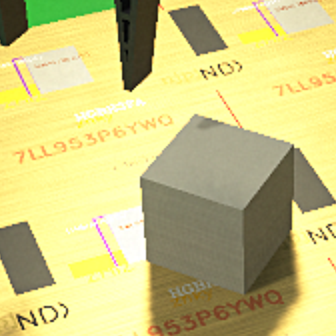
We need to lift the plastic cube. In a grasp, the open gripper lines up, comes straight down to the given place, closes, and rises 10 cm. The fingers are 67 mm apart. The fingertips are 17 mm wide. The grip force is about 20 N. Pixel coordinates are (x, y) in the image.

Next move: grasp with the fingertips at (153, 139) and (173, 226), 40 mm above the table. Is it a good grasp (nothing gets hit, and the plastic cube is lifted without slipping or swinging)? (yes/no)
no
